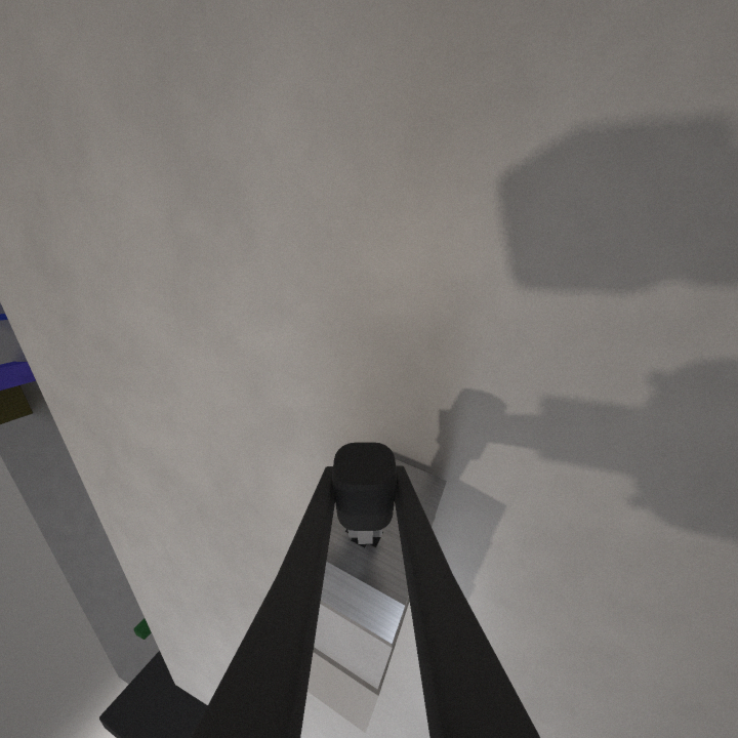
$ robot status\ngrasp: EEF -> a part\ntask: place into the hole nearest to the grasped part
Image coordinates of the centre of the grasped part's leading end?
(365, 527)
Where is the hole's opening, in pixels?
(364, 531)
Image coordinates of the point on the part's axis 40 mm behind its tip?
(364, 469)
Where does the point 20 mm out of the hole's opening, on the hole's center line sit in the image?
(373, 490)
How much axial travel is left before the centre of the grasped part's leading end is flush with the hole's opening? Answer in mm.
2 mm
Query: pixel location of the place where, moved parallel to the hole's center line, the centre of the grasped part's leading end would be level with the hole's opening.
(364, 531)
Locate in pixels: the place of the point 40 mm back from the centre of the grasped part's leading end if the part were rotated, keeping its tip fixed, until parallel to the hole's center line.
(385, 437)
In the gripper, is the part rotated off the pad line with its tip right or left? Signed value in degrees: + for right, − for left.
0
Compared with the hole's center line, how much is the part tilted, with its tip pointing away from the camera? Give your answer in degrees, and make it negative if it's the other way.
19
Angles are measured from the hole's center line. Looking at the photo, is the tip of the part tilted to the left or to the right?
To the right.
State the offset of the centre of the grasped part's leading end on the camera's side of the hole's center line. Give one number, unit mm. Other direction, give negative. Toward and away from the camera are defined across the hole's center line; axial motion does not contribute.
0
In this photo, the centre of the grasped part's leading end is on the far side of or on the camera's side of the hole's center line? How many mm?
0 mm
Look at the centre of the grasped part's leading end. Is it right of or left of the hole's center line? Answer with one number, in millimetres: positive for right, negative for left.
0
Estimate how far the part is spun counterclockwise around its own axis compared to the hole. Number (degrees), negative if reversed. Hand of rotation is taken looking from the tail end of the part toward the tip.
26
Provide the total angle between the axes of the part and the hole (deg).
20°
